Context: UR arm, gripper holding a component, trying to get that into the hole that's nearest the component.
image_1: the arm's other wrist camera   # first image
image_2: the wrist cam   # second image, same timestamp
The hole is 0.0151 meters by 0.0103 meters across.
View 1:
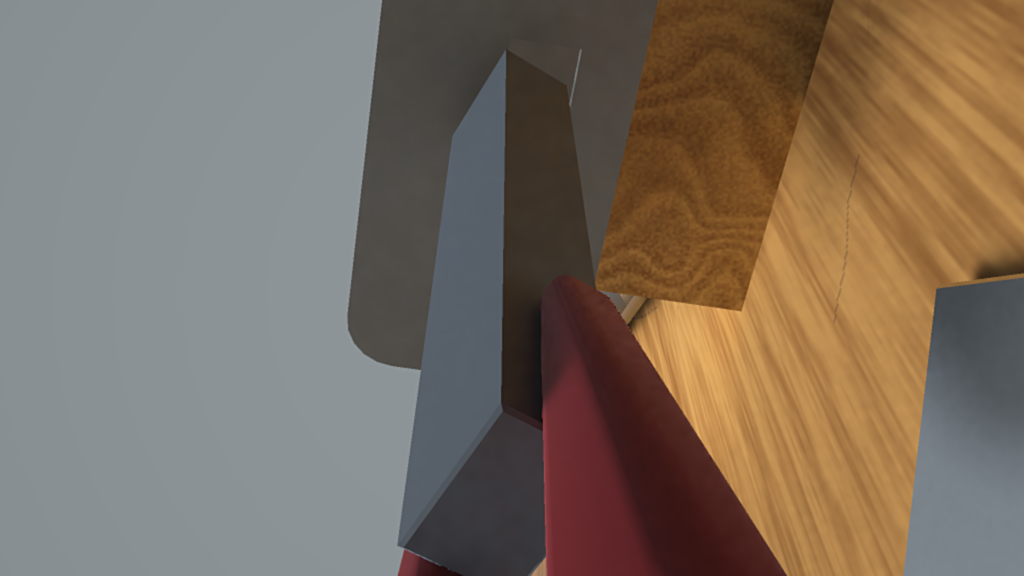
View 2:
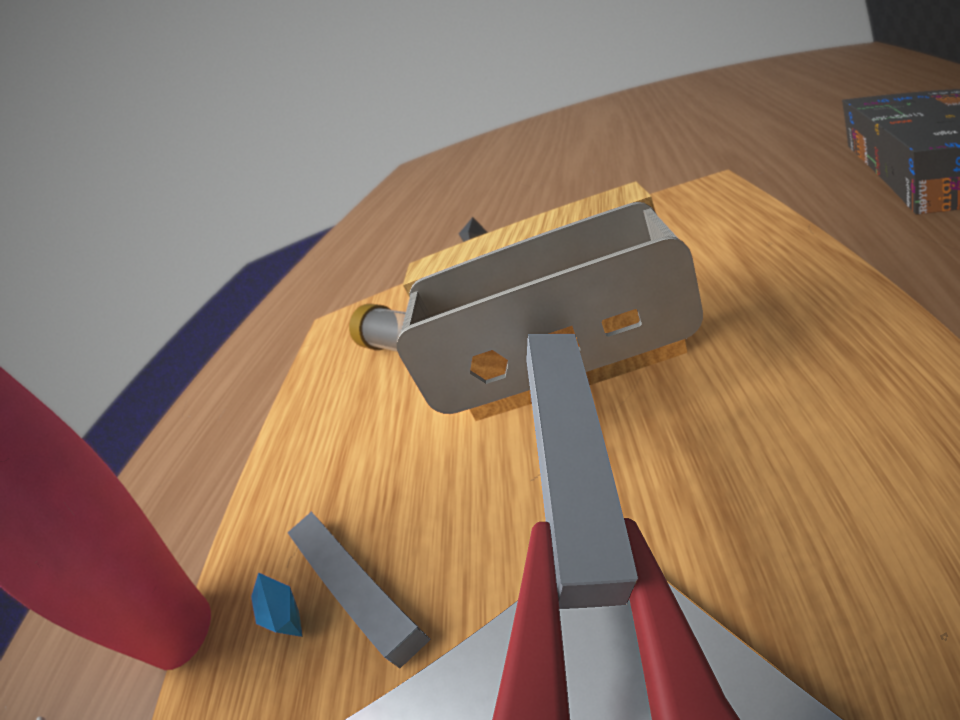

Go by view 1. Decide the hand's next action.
Turn the component 22 deg counterclockwise, as seen from its back end. Move the component 4 mm right. Then push it straight in.
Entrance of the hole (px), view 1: (537, 94)
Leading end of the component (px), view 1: (508, 110)
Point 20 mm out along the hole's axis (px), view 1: (540, 142)
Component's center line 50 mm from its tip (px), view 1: (508, 269)
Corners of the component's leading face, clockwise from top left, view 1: (506, 48), (566, 84), (511, 169), (452, 135)
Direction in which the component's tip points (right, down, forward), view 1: [0.00, -0.47, 0.88]
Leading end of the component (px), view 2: (550, 346)
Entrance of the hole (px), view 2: (554, 345)
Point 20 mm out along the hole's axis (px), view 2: (562, 381)
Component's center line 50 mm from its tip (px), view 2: (572, 459)
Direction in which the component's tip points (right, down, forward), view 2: [0.00, -0.56, 0.83]
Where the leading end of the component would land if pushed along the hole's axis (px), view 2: (548, 336)
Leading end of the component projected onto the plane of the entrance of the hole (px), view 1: (509, 96)
